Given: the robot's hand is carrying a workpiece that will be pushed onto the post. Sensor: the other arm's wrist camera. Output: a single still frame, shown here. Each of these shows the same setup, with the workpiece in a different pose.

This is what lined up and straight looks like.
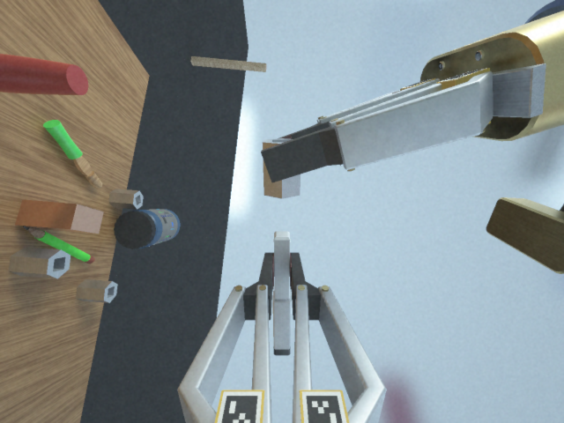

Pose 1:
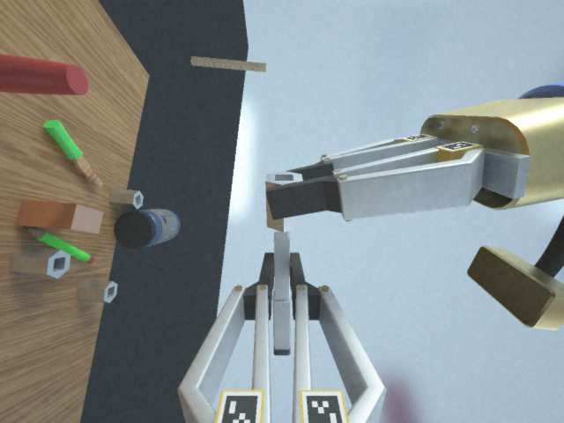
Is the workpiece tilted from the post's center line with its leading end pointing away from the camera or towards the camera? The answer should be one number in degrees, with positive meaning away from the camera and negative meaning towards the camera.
5
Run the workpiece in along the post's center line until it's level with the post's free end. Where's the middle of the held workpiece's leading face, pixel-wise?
(283,234)
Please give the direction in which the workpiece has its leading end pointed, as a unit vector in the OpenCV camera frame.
[0.00, 0.89, 0.46]
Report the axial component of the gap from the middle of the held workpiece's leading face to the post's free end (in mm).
10.1 mm

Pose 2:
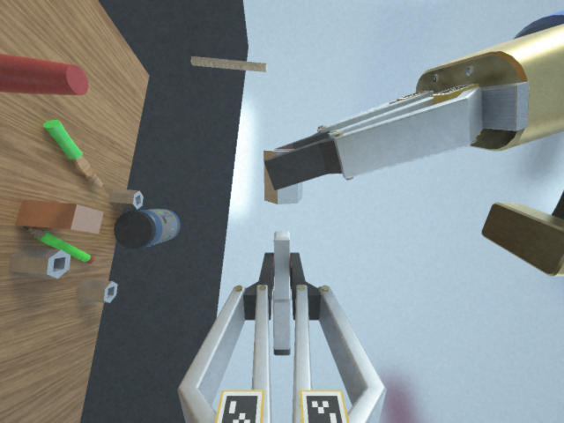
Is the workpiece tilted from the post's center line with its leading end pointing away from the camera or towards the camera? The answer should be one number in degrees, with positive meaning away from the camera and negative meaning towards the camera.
-6
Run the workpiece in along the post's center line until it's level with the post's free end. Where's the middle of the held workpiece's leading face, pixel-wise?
(283,232)
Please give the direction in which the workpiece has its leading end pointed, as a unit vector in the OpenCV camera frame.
[0.00, 0.96, 0.29]
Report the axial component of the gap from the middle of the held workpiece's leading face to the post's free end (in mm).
27.7 mm

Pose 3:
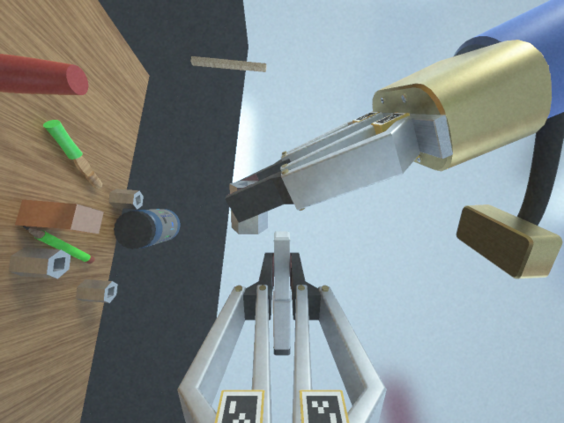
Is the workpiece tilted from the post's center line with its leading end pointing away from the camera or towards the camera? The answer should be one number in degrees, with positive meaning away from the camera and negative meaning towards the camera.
-4
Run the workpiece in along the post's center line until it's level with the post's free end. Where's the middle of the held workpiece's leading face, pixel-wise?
(249,230)
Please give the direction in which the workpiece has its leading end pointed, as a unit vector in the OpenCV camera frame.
[-0.03, 0.95, 0.32]
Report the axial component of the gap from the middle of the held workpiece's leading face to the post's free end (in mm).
1.9 mm

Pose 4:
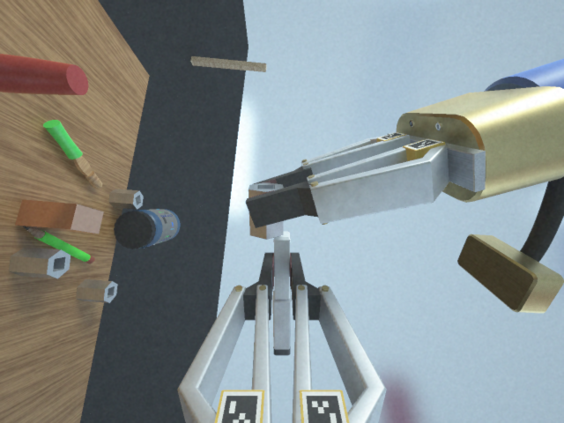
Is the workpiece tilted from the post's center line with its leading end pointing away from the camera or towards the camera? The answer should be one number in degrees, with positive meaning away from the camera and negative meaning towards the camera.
-4
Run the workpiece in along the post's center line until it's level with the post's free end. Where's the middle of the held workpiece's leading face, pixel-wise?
(266,232)
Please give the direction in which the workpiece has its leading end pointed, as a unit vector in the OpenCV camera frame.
[-0.01, 0.94, 0.33]
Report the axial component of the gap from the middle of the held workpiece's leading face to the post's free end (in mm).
1.0 mm

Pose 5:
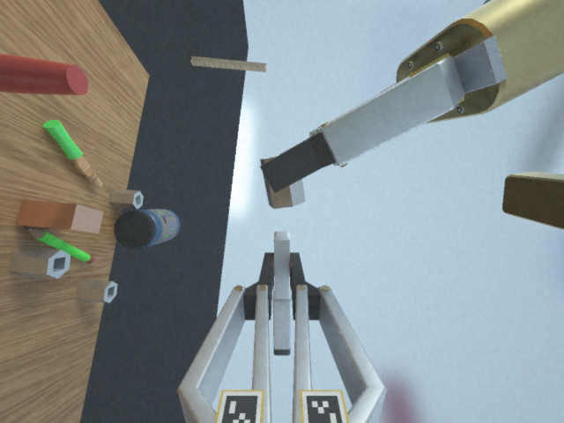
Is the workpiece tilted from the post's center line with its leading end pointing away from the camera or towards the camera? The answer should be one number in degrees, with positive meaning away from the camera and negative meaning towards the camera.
-8
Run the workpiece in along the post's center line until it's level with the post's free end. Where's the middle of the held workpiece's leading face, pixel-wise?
(286,230)
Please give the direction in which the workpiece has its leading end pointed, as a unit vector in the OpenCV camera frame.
[0.18, 0.95, 0.25]
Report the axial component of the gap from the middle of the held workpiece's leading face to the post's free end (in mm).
23.7 mm

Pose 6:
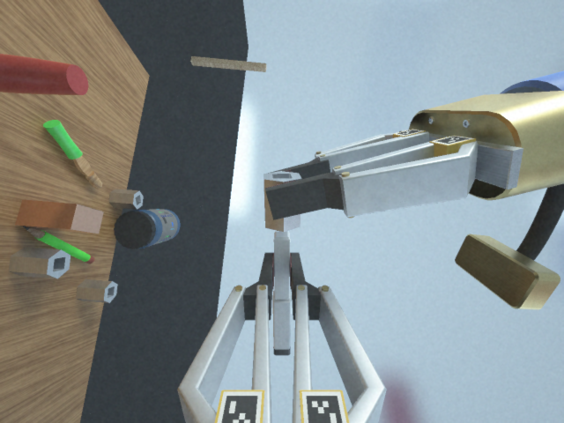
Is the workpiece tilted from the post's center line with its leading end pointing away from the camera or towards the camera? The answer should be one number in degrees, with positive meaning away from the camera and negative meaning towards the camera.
0
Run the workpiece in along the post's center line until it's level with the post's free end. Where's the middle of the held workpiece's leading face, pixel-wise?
(281,236)
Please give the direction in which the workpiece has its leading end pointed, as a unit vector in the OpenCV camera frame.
[0.00, 0.92, 0.39]
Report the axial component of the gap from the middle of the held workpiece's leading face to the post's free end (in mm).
11.5 mm

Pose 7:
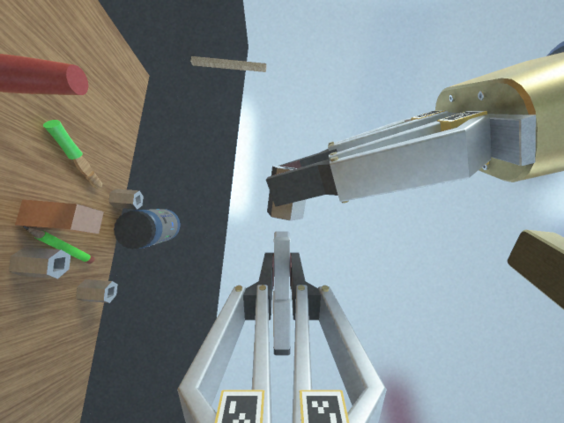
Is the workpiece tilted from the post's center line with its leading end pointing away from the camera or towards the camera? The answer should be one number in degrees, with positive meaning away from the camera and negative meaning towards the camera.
-9
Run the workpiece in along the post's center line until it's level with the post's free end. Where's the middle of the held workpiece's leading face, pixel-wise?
(284,231)
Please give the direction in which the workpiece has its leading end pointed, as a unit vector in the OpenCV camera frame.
[-0.13, 0.96, 0.23]
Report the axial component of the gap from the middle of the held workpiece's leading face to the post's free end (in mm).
14.4 mm
